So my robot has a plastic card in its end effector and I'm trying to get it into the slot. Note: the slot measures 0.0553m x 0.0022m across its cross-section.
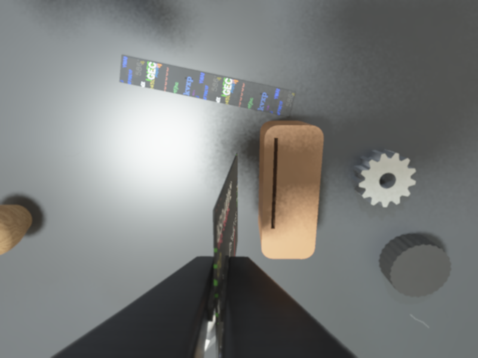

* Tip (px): [237, 199]
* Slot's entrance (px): [274, 185]
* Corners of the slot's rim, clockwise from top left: [274, 138], [278, 138], [274, 228], [271, 228]
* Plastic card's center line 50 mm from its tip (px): [228, 239]
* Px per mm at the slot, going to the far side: 1.6
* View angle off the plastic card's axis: 20°
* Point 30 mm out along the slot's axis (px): [281, 203]
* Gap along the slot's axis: 3.3 mm
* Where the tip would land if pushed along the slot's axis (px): [237, 197]

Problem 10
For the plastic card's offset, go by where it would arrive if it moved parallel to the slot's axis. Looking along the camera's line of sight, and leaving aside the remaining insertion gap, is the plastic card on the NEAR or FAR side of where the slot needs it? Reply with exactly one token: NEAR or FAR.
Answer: FAR

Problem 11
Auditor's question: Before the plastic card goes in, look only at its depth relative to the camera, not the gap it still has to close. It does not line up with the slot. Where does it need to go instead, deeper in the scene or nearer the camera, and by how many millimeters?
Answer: Nearer the camera, 3.7 mm

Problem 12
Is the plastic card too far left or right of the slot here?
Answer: left

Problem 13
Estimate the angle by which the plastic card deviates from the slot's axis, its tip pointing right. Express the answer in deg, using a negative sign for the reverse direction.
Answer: 3

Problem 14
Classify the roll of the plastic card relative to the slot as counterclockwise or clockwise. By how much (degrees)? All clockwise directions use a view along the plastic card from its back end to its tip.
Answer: 0°
